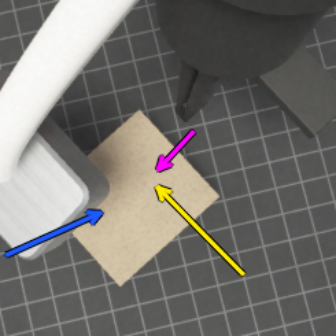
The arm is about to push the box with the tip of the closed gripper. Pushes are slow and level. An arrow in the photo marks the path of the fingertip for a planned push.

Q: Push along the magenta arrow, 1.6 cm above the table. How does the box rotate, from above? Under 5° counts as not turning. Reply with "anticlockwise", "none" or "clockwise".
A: none
